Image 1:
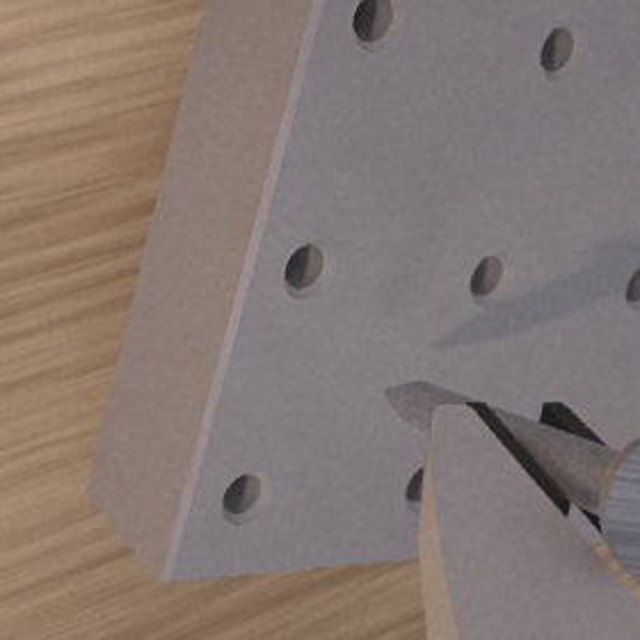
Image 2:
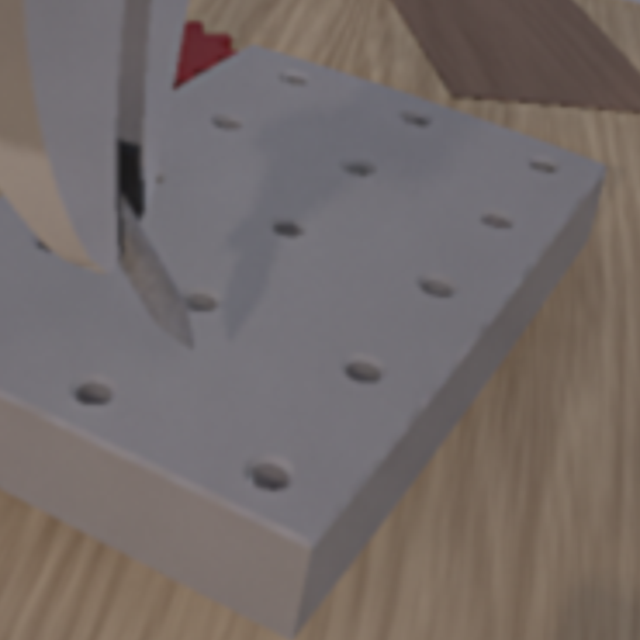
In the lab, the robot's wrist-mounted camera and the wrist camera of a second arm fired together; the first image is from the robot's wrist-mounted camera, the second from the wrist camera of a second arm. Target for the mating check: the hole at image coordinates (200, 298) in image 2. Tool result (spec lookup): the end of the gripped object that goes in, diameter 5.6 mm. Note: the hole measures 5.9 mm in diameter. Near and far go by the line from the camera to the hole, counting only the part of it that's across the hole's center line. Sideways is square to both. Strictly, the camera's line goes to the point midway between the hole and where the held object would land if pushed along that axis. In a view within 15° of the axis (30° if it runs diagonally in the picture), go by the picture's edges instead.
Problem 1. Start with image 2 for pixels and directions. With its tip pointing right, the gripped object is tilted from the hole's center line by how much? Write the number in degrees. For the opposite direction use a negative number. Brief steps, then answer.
Tip at (191, 348)
20 mm back along its center line: (137, 258)
If it were straight, that would be at (201, 235)
The difference has a component of 61.5 px left
At about 7.07 px/mm, that's 61.5 / 7.07 = 8.7 mm
Its rear end leans asin(8.7 / 20) = 26° that way, so its tip points right
=> 26

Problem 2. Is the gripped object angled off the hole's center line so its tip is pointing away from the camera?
Yes

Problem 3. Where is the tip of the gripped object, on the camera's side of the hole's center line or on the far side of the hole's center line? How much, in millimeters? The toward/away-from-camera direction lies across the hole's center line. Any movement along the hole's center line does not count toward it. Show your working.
Image 2: tip at (191, 348), hole at (200, 298)
Image 1: tip at (386, 392), hole at (492, 279)
Let g be the gap along the axis, d the offset away from image 2's camera, and s the offset to the right in image 2
s ≈ -0.7 mm
In image 2 it looks -7.6 mm out along the axis: 0.83 g + 0.56 d = -7.6
In image 1 it looks 17.8 mm across the axis (down is positive): -0.71 d + 0.7 s = 17.8
Solving: g = 8.2 mm, d = -25.8 mm
=> Camera's side, 25.8 mm
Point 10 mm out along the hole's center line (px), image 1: (558, 311)
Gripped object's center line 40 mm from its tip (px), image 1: (606, 482)
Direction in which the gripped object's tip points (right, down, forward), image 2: [0.44, 0.56, 0.70]
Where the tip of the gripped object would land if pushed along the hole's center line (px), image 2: (187, 391)
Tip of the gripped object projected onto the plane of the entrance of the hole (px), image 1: (338, 358)

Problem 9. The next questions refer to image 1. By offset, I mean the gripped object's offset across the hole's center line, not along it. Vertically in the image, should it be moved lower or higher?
Higher

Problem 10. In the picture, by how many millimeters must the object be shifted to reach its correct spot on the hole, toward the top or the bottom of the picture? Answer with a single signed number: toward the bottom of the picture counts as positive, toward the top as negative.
-19.2 mm

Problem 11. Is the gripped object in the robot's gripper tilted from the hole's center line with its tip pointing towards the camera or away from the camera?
Away
